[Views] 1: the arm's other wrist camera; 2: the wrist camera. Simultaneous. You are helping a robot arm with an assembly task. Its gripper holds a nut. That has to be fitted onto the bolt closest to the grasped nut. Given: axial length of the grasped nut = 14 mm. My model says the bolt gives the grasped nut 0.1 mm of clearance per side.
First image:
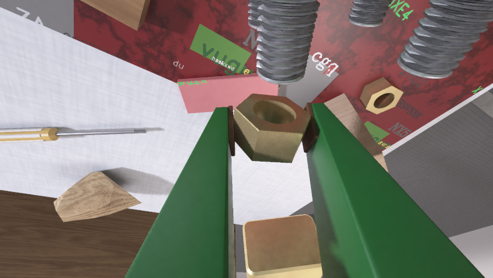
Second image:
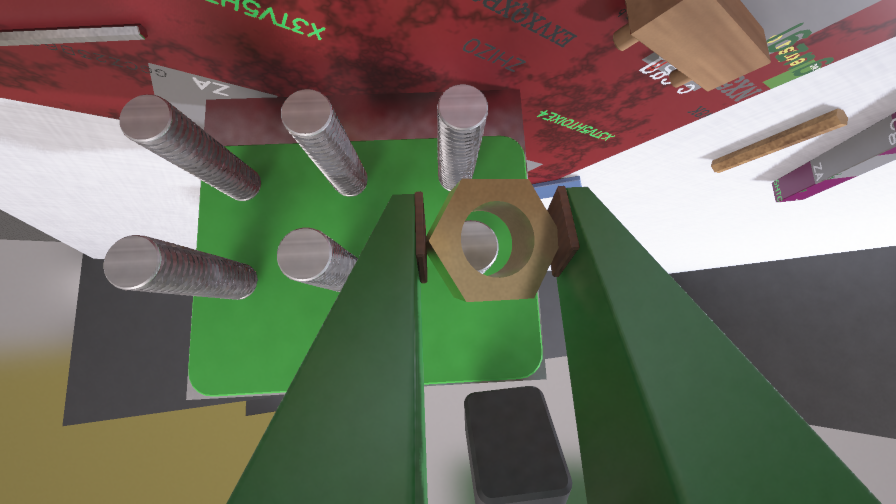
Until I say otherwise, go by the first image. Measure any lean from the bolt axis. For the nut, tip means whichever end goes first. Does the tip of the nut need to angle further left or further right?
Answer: Further left

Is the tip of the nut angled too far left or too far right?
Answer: Too far right

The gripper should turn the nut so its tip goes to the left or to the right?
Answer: So the tip goes to the left.

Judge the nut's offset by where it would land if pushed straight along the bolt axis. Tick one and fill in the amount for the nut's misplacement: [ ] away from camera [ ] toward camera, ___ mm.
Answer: Toward camera, 2 mm

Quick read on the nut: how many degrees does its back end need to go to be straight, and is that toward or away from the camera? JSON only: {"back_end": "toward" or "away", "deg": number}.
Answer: {"back_end": "away", "deg": 10}

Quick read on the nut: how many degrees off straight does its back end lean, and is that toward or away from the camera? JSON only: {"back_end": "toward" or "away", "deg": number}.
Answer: {"back_end": "toward", "deg": 10}
